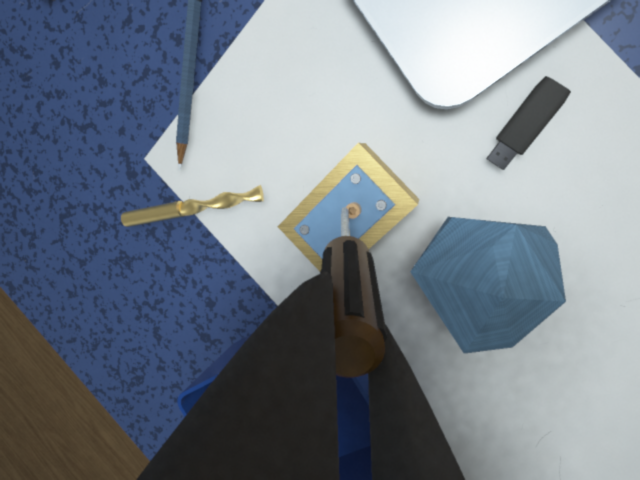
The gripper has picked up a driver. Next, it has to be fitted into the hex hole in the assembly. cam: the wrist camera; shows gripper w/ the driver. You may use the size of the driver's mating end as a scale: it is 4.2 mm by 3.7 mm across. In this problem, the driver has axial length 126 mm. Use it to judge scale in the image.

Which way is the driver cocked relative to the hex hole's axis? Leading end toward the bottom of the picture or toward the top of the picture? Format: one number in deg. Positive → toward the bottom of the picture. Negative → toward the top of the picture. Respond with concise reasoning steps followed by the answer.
Leading end at [344, 210]
50 mm back along its center line: [345, 245]
If it were straight, that would be at [321, 226]
The difference has a component of 18.9 px toward the bottom of the picture
At about 2.21 px/mm, that's 18.9 / 2.21 = 8.6 mm
Its back end leans asin(8.6 / 50) = 10° that way, so its leading end points toward the top of the picture
=> -10

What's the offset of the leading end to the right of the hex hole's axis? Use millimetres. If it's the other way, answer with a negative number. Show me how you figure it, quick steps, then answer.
Leading end at [344, 210], hex hole at [352, 211]
Gap along the axis ≈ 7.5 mm
Pushed straight in, it lands at [347, 208]
Its miss has a component of 4.8 px left
Scale that way ≈ 1.71 px/mm
Offset = 4.8 / 1.71 = 2.8 mm
=> -2.8

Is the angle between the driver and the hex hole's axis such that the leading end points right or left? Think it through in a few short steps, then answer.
Leading end at [344, 210]
50 mm back along its center line: [345, 245]
If it were straight, that would be at [321, 226]
The difference has a component of 24.1 px right
At about 2.2 px/mm, that's 24.1 / 2.2 = 11.0 mm
Its back end leans asin(11.0 / 50) = 13° that way, so its leading end points left
=> Left

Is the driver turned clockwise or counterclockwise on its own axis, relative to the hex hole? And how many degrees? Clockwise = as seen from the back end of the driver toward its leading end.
Hard to tell from this view: somewhere between 25° clockwise and 8° counterclockwise. I'd look again from closer, or from another side.

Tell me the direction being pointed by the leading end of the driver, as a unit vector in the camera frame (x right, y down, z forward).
[0.04, -0.38, 0.92]

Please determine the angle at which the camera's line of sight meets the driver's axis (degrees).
18

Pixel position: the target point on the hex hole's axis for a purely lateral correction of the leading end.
[349, 212]
